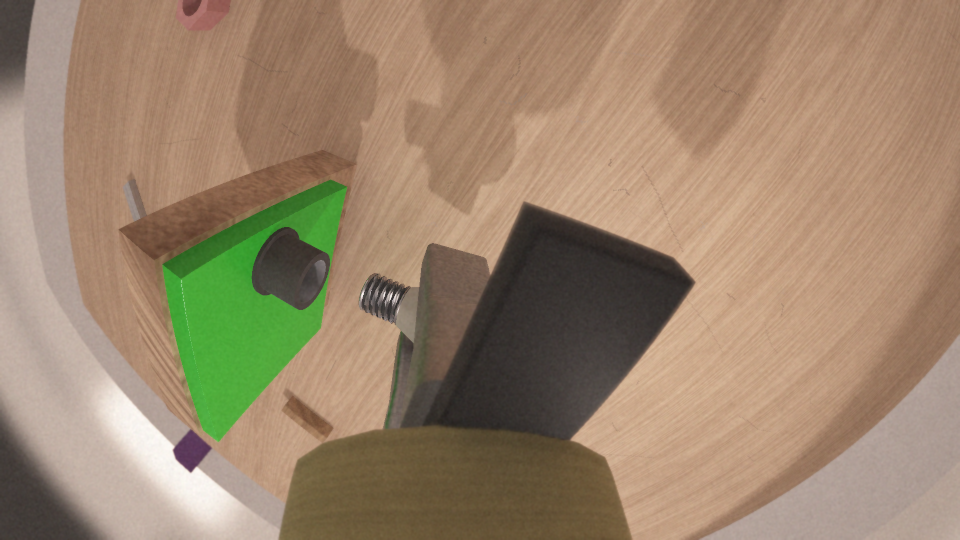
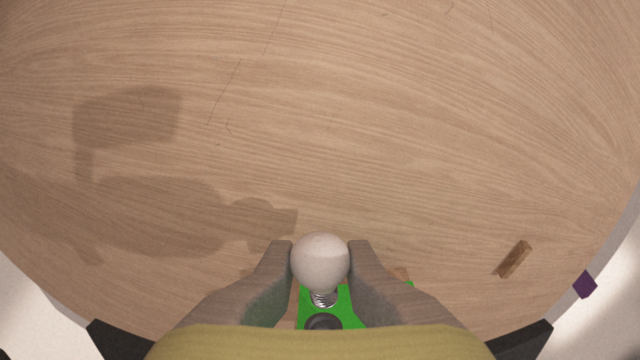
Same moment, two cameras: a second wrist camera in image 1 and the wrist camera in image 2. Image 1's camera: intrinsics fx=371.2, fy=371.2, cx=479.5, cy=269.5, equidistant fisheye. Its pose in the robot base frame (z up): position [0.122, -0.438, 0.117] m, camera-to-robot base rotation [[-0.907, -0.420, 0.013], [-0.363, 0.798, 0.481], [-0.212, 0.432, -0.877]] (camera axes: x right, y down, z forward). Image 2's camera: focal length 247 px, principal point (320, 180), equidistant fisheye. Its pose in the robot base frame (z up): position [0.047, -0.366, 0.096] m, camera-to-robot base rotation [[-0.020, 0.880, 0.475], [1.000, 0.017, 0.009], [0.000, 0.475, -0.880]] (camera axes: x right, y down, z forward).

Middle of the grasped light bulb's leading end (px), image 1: (368, 291)
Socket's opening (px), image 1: (312, 281)
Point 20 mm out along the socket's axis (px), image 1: (364, 309)
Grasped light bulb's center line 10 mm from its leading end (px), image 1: (394, 302)
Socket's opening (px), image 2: (323, 328)
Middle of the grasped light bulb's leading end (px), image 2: (324, 298)
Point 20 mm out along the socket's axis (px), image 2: (324, 309)
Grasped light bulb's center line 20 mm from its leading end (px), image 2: (321, 274)
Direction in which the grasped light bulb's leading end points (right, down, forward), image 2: [0.08, 0.86, 0.50]
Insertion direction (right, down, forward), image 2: [-0.02, 0.88, 0.48]
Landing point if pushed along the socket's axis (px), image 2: (323, 314)
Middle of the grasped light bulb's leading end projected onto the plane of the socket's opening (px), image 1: (327, 270)
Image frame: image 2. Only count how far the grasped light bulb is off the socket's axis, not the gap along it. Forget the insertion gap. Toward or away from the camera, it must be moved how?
Toward the camera
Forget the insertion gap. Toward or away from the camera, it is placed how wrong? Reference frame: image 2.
Too far away from the camera
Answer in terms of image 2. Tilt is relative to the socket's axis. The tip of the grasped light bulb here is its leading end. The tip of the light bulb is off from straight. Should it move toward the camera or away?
toward
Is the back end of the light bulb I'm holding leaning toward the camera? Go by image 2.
Yes.
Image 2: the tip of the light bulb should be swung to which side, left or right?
left
